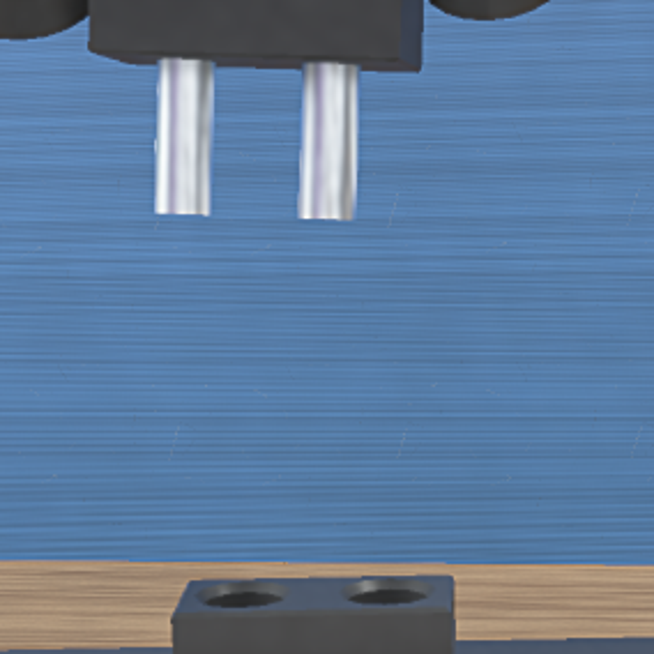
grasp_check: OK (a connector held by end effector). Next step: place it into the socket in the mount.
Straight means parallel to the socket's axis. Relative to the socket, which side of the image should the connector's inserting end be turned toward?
Right

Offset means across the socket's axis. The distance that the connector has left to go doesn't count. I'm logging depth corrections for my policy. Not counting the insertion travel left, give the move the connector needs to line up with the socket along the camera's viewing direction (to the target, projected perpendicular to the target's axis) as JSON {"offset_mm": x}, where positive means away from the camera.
{"offset_mm": -6.6}

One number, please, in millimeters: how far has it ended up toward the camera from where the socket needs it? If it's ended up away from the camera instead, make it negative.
-6.6 mm

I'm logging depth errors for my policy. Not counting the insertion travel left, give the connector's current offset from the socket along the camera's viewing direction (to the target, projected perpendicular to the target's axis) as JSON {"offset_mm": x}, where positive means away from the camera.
{"offset_mm": 6.6}

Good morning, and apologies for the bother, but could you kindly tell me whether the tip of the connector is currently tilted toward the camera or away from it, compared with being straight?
Toward

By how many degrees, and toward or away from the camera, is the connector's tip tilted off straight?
8 degrees, toward the camera.

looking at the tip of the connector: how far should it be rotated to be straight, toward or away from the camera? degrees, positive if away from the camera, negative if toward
+8°

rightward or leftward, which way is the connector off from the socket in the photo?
leftward

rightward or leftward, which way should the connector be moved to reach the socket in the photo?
rightward

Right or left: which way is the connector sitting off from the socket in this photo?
left
